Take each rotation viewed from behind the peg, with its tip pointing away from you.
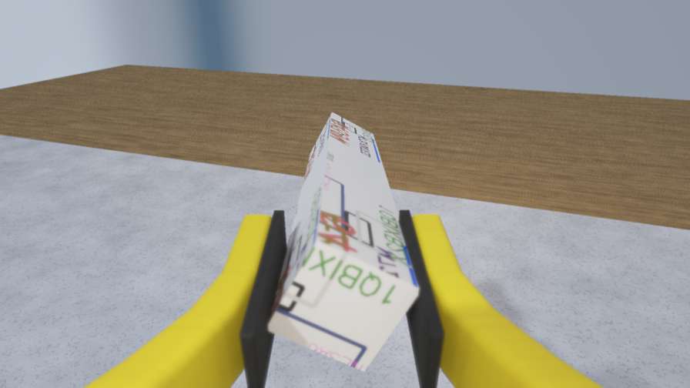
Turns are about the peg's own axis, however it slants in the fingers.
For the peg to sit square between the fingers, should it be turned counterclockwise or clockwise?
counterclockwise
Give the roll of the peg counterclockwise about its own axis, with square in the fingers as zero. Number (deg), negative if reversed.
-28
